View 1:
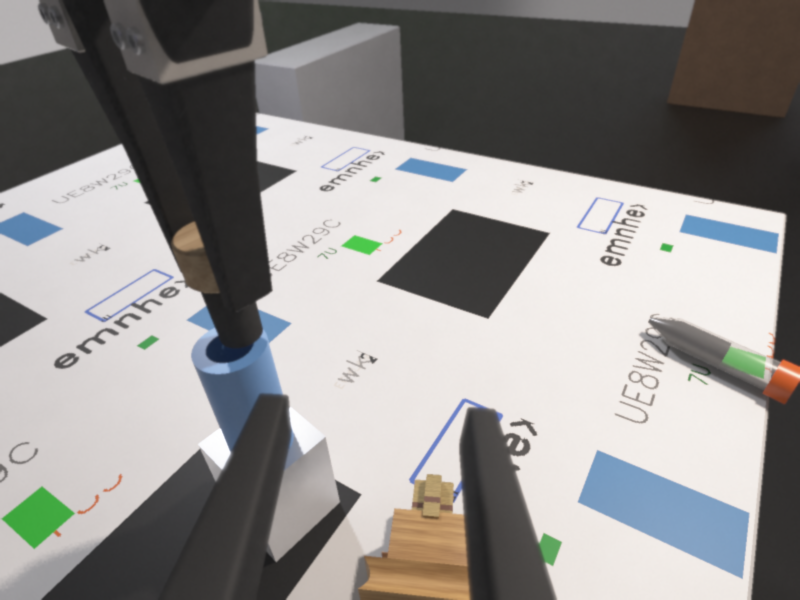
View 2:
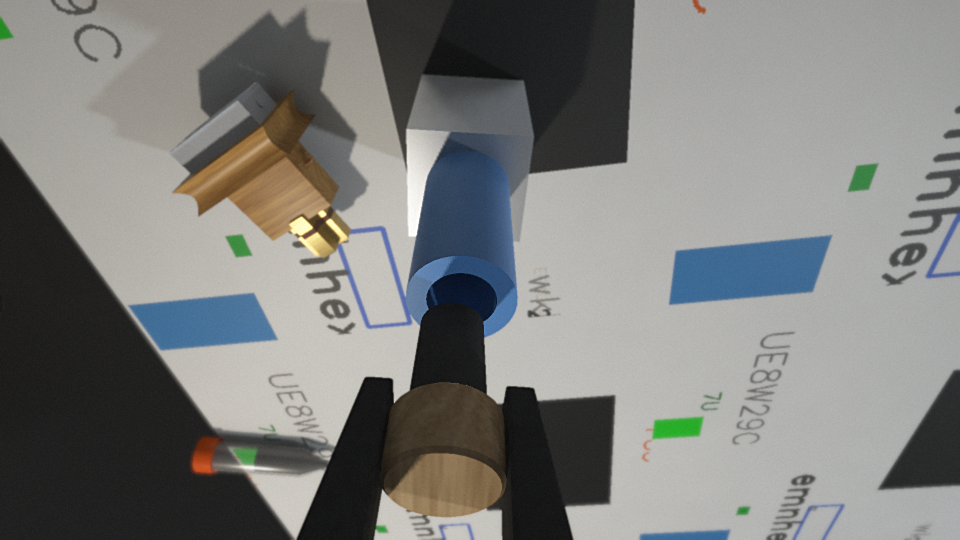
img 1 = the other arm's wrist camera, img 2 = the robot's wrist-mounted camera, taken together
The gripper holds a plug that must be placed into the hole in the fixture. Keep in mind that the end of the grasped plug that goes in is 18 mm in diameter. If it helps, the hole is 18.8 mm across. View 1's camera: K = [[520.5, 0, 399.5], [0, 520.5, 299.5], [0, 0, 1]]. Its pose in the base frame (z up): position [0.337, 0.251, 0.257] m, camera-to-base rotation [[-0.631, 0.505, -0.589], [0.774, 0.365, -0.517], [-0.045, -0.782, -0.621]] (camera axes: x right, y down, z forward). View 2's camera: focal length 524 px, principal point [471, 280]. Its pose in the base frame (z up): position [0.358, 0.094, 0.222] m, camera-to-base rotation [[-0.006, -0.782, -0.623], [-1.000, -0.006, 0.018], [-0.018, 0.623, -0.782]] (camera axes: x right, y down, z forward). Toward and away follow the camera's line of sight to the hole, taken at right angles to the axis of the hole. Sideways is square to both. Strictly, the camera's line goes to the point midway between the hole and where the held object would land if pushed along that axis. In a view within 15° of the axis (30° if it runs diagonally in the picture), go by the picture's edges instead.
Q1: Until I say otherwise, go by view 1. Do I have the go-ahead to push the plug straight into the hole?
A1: No. Shift the plug 5.7 mm left. Then guide it straight in.
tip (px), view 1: [241, 333]
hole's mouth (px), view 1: [229, 346]
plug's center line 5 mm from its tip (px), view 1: [238, 324]
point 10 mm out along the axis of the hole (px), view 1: [223, 327]
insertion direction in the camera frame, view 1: [0.05, 0.78, 0.62]
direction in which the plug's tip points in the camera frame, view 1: [0.05, 0.78, 0.62]
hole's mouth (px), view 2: [461, 301]
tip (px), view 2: [452, 326]
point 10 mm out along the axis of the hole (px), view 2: [460, 327]
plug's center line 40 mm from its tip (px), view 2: [444, 461]
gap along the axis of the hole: 4.3 mm
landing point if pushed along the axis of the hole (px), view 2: [452, 315]
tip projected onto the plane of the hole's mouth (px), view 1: [244, 341]
